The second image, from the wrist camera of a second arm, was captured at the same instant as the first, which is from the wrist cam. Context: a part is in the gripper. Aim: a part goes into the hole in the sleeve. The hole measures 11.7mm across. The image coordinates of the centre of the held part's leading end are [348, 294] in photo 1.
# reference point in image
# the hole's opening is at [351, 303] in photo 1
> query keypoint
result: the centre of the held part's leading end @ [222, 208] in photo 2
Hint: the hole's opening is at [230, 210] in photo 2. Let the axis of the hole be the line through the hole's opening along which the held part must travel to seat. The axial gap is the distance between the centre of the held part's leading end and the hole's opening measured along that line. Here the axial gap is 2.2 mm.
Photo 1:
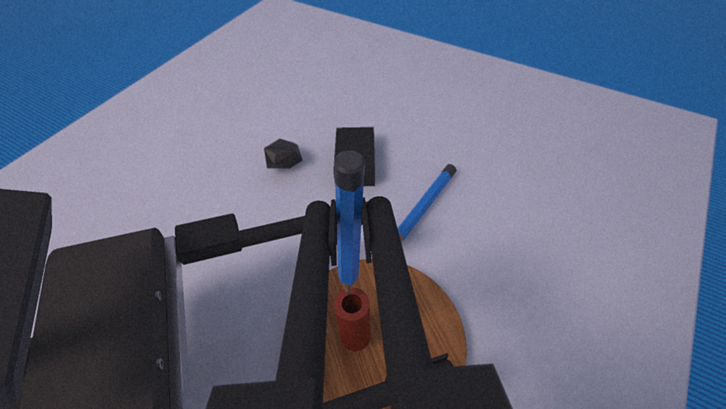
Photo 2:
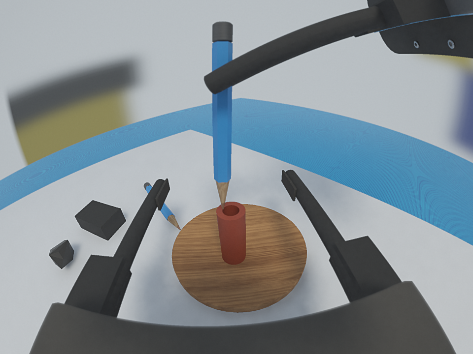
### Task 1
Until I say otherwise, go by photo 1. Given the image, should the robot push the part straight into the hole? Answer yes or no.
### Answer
No. Swing the part's upper end 3° left and 3° away from the camera, pivoting on its bottom. Shift the part 1.4 mm right and 5.0 mm toward the camera. Then slide it straight in.
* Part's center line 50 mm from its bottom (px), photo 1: [348, 250]
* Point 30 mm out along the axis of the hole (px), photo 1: [348, 278]
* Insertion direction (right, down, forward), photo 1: [0.03, 0.62, 0.79]
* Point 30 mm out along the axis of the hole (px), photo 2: [228, 171]
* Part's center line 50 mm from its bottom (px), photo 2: [222, 136]
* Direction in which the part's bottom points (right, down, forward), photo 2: [-0.01, 0.88, 0.47]
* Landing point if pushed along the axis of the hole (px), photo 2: [223, 211]
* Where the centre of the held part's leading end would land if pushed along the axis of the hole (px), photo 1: [348, 295]
